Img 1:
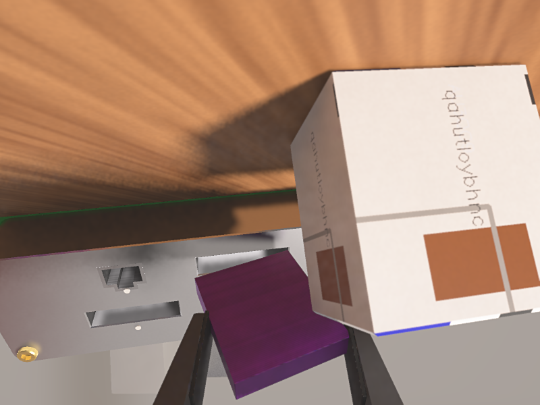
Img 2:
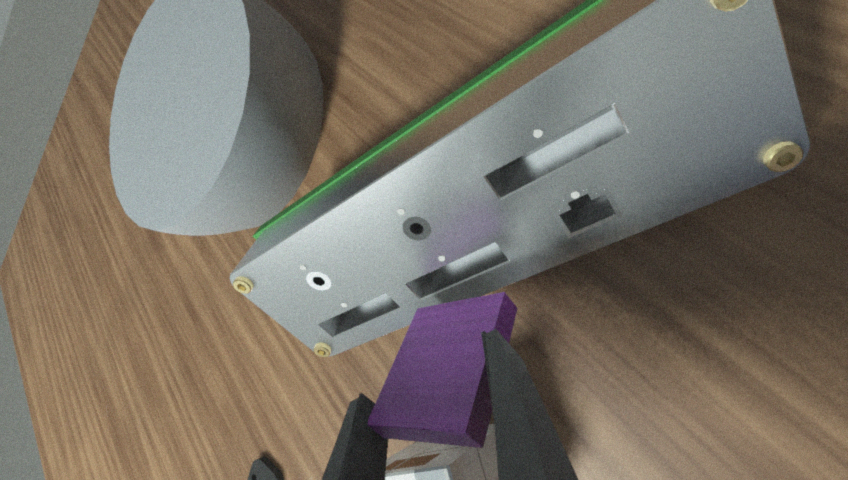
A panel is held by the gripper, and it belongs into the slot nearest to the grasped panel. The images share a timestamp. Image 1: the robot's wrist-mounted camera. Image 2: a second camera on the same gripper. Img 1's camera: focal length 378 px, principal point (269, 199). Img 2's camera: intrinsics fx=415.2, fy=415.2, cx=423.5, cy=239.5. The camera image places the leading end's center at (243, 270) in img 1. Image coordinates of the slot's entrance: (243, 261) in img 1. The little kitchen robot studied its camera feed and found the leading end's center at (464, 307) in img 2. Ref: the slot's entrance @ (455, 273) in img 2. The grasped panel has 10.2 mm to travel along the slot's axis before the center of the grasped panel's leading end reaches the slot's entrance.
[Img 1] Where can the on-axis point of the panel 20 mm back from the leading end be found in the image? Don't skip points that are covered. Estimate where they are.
(268, 316)
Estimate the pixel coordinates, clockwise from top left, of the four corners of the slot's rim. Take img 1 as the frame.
(195, 258), (288, 247), (288, 264), (198, 274)
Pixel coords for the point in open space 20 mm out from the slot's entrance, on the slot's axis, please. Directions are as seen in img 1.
(249, 304)
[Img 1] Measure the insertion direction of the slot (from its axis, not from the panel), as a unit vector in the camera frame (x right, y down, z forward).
[-0.16, -0.53, 0.84]
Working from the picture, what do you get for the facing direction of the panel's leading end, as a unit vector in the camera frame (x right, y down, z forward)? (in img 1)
[-0.40, -0.49, 0.78]
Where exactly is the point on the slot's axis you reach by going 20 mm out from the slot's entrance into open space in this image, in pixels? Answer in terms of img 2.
(448, 324)
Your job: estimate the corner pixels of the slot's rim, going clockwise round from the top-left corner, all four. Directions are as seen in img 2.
(406, 284), (495, 243), (508, 261), (420, 299)
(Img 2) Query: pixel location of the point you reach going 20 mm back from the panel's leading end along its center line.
(442, 370)
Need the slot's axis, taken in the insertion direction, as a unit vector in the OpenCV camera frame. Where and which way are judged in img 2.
[0.14, -0.61, 0.78]
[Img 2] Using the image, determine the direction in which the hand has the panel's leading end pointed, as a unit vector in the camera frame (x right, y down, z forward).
[0.34, -0.69, 0.64]
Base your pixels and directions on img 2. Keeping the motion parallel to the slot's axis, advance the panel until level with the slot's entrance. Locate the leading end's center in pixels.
(466, 283)
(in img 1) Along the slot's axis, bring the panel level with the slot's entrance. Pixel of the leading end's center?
(240, 250)
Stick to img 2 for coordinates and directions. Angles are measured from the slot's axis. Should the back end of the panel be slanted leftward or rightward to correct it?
It should be slanted rightward.
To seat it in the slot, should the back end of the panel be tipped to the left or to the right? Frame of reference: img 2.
right
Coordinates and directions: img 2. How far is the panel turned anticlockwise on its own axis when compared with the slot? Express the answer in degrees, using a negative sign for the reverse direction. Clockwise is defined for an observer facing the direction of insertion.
0.0
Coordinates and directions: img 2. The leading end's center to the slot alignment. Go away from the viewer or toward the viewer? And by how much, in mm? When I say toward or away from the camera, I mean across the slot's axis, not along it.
3.5 mm toward
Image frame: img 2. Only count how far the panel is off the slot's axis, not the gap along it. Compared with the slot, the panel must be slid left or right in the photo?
Left
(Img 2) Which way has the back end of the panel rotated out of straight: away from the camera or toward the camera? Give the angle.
Away from the camera, 9.0°
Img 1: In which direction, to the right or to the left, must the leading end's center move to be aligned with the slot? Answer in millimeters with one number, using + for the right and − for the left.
0.4
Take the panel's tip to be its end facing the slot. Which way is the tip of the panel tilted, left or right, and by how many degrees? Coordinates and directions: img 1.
Left, 14.5 degrees
